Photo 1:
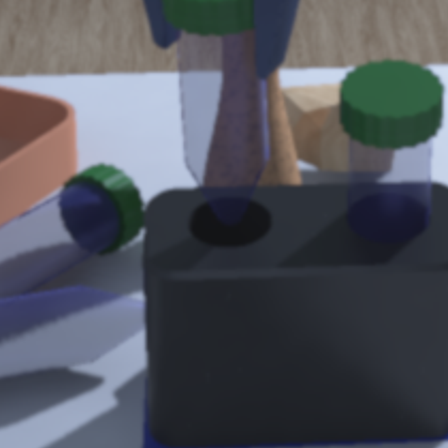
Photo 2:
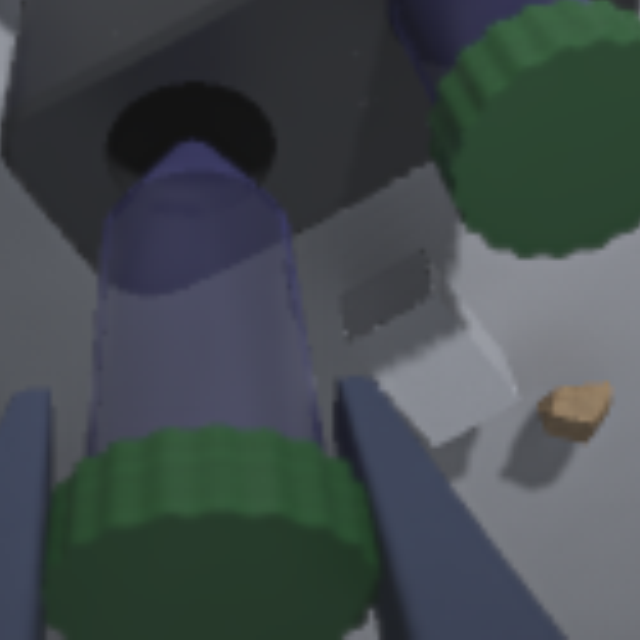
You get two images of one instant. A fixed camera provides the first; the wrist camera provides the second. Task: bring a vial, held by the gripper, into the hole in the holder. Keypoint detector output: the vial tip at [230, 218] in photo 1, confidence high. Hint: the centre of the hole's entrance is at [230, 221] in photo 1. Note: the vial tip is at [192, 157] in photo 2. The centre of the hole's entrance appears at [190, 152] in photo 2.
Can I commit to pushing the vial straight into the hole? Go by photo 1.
Yes. It's lined up and straight, so guide it straight in.
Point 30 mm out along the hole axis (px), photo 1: [228, 137]
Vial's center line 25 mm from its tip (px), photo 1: [226, 147]
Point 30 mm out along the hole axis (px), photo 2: [205, 272]
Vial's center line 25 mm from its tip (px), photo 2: [196, 257]
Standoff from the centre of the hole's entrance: 1 mm
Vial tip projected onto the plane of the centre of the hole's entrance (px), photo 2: [192, 152]
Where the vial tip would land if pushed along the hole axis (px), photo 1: [230, 222]
